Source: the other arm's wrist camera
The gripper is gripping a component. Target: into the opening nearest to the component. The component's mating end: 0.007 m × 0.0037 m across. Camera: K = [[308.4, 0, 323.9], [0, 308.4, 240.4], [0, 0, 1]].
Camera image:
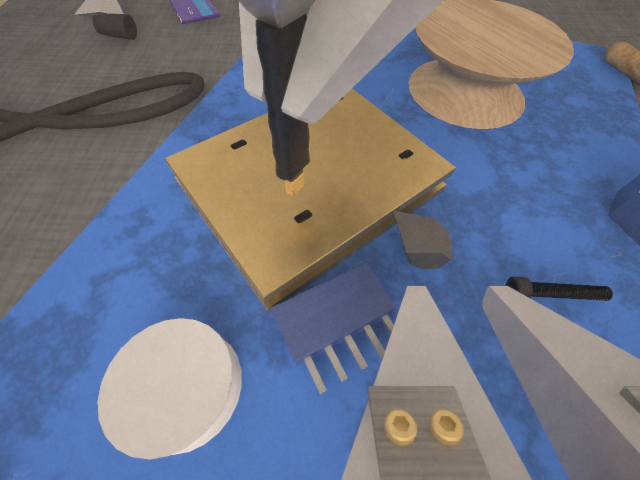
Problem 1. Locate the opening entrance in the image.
(303, 216)
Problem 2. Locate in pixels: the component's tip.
(295, 188)
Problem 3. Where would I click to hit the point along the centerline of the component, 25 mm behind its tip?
(290, 134)
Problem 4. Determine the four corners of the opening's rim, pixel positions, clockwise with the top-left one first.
(293, 217), (307, 208), (313, 215), (298, 224)
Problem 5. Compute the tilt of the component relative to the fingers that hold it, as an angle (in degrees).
42
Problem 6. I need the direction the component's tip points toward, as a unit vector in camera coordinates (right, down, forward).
[-0.03, 0.51, 0.86]
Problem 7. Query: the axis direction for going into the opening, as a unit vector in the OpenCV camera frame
[-0.03, 0.51, 0.86]
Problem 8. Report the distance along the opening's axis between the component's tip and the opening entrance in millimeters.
11.5 mm
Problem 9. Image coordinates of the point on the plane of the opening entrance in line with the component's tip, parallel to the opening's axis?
(296, 207)
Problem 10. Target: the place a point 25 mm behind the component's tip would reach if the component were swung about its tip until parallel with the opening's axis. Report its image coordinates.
(290, 134)
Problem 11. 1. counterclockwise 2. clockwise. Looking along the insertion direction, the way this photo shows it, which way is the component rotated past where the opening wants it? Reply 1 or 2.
1
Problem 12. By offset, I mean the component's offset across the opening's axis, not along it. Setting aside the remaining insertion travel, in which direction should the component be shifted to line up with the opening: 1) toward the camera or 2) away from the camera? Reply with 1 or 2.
1
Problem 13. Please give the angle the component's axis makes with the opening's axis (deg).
0
